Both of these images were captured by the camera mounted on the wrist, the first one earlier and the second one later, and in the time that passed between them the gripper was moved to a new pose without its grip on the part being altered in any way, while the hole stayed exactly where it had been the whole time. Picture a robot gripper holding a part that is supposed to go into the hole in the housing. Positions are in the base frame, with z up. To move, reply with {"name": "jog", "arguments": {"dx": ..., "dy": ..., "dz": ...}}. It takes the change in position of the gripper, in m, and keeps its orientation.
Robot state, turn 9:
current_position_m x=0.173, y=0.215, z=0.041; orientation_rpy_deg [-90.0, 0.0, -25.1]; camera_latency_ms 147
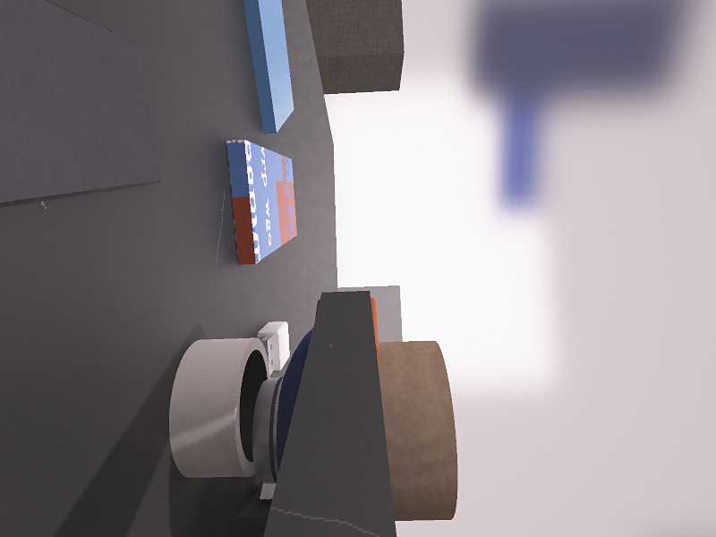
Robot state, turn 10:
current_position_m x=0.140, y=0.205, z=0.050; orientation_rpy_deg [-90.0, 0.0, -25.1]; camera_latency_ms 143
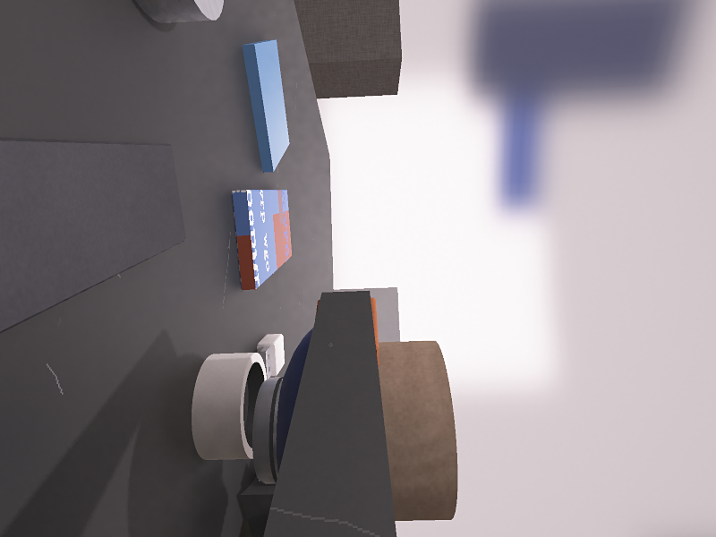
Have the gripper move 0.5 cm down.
{"name": "jog", "arguments": {"dx": 0.000, "dy": 0.000, "dz": -0.005}}
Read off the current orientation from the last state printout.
[-90.0, 0.0, -25.1]
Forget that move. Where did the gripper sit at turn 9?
x=0.173, y=0.215, z=0.041
